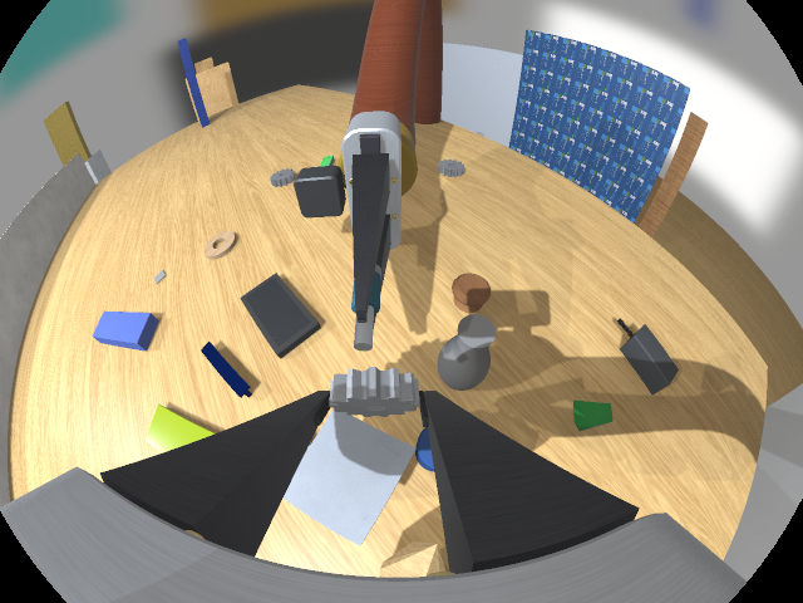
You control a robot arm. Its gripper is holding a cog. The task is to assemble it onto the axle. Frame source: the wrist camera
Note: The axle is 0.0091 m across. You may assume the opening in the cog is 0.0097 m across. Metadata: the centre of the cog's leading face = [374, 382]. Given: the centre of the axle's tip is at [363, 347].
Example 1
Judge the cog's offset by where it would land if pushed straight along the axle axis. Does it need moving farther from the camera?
No.
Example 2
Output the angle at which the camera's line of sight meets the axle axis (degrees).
64
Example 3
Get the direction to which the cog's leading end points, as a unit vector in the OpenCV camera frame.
[-0.04, -0.80, 0.60]
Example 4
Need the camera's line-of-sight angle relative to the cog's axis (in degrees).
71
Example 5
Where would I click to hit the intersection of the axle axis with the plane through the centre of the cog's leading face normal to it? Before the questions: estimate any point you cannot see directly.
[361, 378]
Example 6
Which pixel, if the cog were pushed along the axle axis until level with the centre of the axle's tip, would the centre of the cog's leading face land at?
[375, 352]
